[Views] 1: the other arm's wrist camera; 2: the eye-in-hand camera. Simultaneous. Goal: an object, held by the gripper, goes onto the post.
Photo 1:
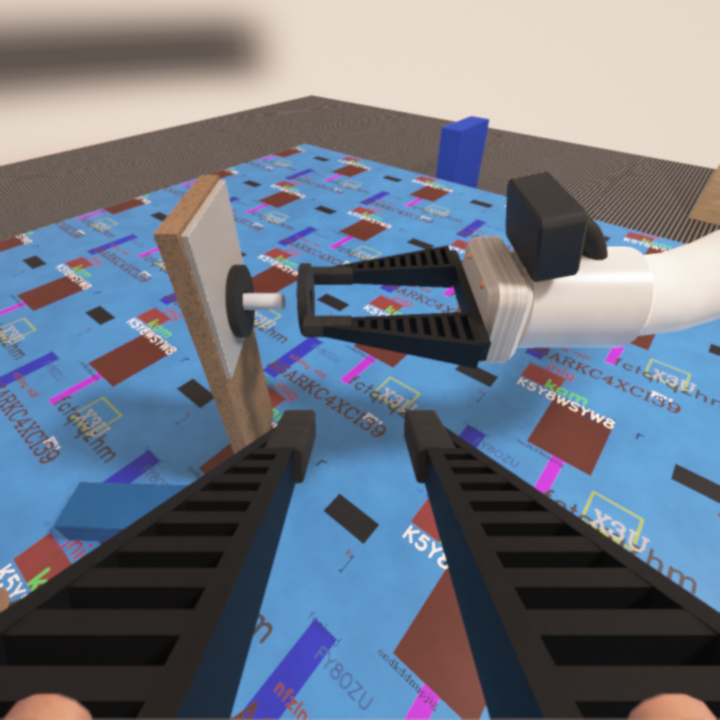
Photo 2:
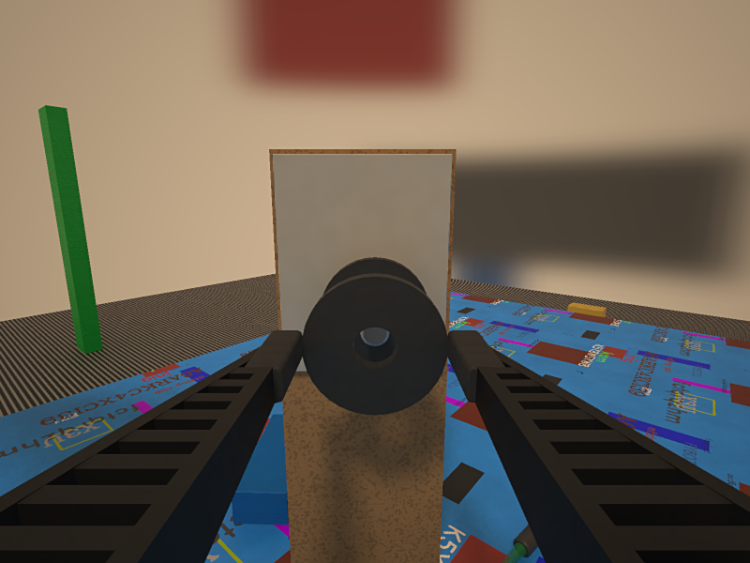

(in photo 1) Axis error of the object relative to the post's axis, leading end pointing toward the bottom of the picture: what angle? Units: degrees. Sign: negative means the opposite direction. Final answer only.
0

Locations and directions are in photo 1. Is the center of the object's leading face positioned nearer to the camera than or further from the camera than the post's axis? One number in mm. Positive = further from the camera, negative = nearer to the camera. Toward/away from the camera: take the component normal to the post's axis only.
-0.6
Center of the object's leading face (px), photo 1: [302, 300]
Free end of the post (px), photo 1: [284, 301]
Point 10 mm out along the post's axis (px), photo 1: [299, 301]
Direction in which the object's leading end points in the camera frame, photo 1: [-1.00, 0.00, 0.00]
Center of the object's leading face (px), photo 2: [375, 342]
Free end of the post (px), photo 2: [374, 333]
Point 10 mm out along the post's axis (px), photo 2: [374, 343]
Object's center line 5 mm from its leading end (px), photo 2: [375, 347]
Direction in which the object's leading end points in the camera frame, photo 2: [0.00, -0.21, 0.98]
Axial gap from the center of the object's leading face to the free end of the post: 11.6 mm
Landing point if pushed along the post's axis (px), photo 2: [375, 330]
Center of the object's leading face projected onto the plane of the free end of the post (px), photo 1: [284, 300]

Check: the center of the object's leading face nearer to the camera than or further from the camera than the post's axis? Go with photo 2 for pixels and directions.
Nearer

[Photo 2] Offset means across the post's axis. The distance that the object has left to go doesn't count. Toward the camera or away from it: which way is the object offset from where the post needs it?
Toward
